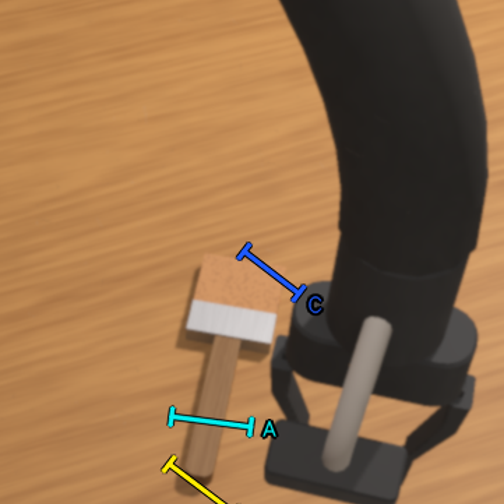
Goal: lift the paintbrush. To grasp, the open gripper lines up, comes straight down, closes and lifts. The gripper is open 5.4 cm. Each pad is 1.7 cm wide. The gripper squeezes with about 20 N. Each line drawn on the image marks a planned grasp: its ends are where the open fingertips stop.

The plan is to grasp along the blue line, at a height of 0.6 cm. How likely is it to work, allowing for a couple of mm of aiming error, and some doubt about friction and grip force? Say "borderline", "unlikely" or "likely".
unlikely
